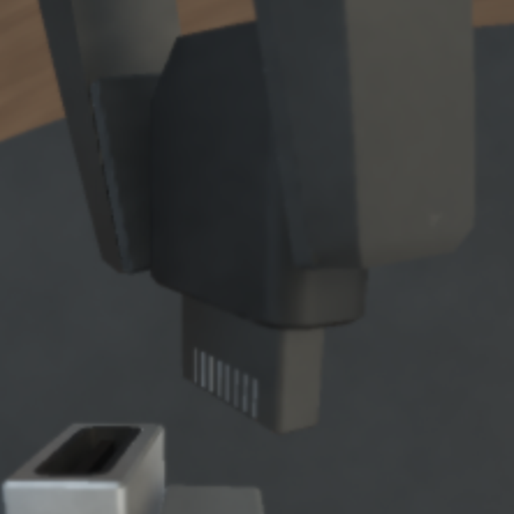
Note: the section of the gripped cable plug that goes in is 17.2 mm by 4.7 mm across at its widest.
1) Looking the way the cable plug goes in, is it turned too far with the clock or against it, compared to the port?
Against it

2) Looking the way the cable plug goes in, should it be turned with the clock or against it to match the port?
With it
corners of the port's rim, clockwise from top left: (40, 473), (88, 428), (135, 428), (98, 474)
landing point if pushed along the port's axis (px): (243, 449)

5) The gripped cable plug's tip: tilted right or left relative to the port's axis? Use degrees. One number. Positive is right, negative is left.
1

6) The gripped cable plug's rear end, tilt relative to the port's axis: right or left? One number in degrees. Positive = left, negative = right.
1
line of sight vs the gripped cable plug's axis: 69°
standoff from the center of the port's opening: 5 mm
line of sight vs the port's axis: 76°

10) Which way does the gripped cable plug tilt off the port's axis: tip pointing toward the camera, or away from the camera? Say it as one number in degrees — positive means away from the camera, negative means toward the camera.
11

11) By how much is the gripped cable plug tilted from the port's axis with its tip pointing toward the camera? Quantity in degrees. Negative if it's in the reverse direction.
-11
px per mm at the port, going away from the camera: 2.7
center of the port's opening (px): (92, 448)

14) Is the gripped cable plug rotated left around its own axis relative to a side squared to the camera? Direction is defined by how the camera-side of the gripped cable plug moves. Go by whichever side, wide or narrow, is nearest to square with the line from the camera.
no
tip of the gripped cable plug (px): (244, 398)
